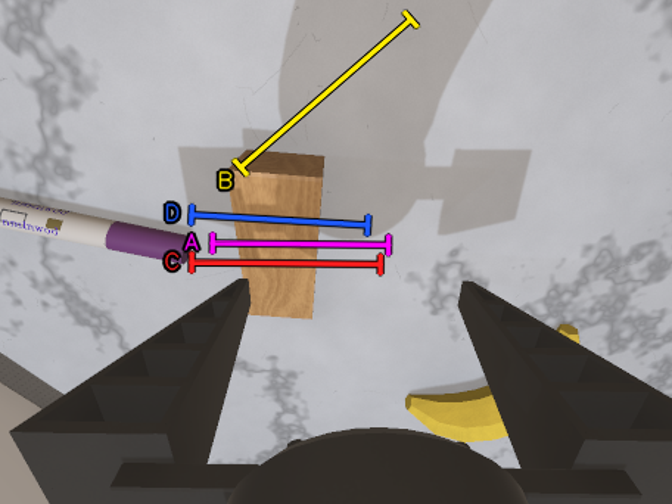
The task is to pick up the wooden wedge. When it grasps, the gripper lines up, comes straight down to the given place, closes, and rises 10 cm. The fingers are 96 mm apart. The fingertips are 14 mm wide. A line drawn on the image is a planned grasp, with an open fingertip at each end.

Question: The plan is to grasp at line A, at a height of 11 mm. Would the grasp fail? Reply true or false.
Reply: false
